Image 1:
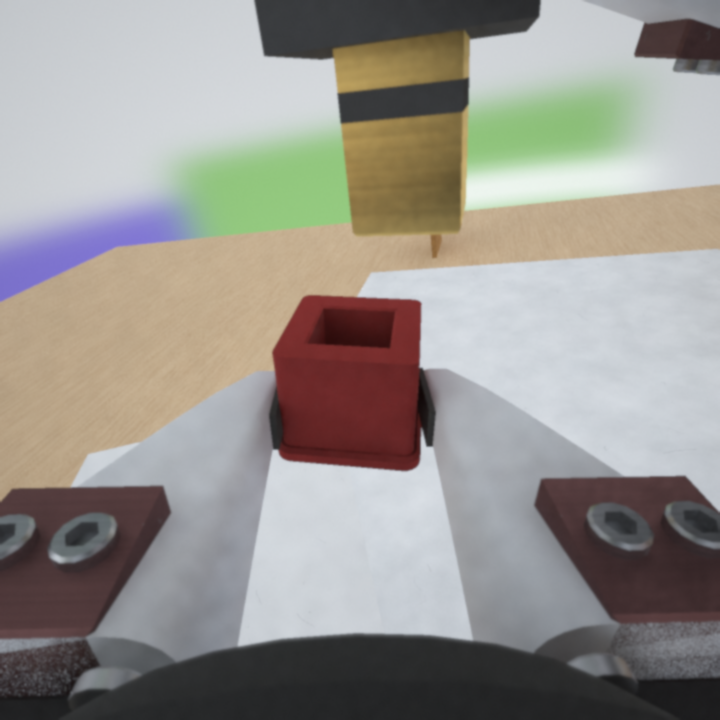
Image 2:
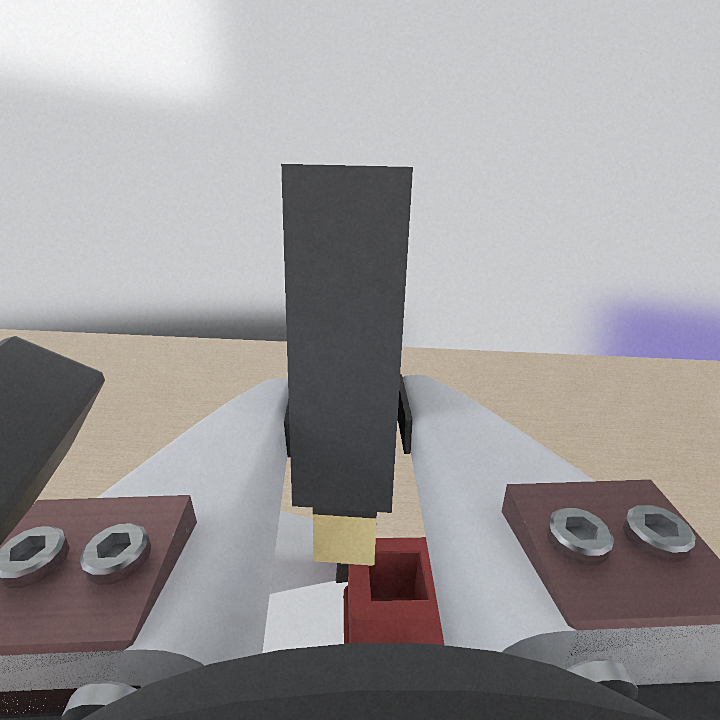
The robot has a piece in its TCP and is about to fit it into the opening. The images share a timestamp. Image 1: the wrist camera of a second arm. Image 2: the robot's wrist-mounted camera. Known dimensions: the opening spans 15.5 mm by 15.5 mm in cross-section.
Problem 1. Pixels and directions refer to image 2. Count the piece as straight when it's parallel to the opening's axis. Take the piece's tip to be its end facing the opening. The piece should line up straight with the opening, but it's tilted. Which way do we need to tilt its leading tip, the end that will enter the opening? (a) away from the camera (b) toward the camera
a
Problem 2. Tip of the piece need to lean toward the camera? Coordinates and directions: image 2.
No
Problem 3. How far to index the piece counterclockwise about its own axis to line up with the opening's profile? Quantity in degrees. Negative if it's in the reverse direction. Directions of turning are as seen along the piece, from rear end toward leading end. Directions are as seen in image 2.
7
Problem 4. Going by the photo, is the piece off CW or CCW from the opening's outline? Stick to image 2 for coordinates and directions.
It's off 7° CW.
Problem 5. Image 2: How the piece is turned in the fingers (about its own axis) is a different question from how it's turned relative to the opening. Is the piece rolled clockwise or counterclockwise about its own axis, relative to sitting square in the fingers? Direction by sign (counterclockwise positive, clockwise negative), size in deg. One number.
-6
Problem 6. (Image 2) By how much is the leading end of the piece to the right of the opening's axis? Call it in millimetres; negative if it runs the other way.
-13.4
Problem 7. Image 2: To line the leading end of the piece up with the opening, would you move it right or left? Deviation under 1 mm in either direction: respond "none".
Right
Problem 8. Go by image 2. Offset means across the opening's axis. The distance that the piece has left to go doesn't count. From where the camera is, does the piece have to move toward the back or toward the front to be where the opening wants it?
back
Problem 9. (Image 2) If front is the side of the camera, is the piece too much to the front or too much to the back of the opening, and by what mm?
Too much to the front, 12.6 mm.
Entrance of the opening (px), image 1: [353, 324]
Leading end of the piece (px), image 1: [413, 221]
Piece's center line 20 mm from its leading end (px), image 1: [406, 45]
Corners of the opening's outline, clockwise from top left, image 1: [323, 306], [395, 309], [389, 347], [306, 342]
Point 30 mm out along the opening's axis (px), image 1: [350, 161]
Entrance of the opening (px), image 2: [396, 574]
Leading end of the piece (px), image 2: [346, 542]
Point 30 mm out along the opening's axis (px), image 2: [403, 492]
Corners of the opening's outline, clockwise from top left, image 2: [367, 552], [419, 551], [428, 598], [371, 600]
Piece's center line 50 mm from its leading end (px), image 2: [350, 341]
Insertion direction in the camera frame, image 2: [-0.03, 0.91, 0.42]
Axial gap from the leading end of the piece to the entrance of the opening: 24.7 mm
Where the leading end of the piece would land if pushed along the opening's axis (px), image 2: [345, 611]
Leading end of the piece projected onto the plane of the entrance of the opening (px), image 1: [405, 369]
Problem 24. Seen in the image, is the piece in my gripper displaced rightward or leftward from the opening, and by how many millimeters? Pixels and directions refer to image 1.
Rightward, 9.5 mm
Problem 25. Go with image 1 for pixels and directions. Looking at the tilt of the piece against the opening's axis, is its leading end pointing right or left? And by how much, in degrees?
Right, 5 degrees
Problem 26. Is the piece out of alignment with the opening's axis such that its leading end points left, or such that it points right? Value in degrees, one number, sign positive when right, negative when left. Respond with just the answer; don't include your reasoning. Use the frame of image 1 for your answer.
5
